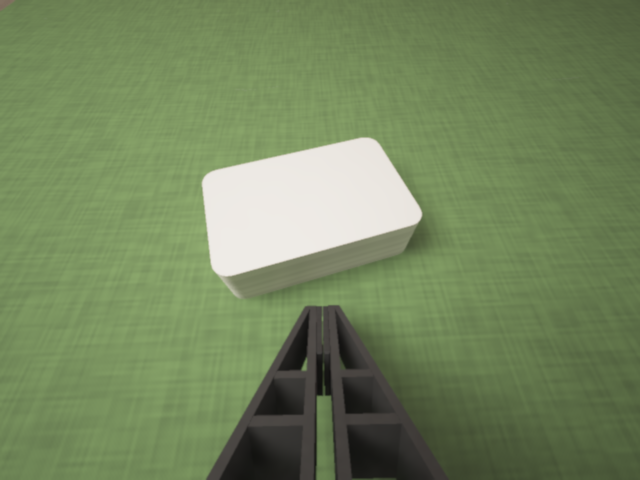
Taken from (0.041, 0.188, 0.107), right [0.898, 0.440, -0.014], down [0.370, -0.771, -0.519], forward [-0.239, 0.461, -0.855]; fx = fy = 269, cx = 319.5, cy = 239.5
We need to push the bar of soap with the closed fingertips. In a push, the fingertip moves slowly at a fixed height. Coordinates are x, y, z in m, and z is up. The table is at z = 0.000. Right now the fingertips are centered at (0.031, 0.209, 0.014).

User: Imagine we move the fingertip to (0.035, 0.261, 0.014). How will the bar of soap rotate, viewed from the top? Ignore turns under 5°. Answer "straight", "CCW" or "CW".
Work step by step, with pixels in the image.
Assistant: The push goes from (322, 324) to (385, 217).
In the image, it goes mostly up.
The center of mass is at (308, 213).
The push's line passes right of the center of mass.
Pushing up, right of the center of mass, turns it counterclockwise.
Answer: CCW

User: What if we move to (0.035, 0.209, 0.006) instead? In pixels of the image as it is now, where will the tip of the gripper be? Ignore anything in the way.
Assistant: (333, 335)
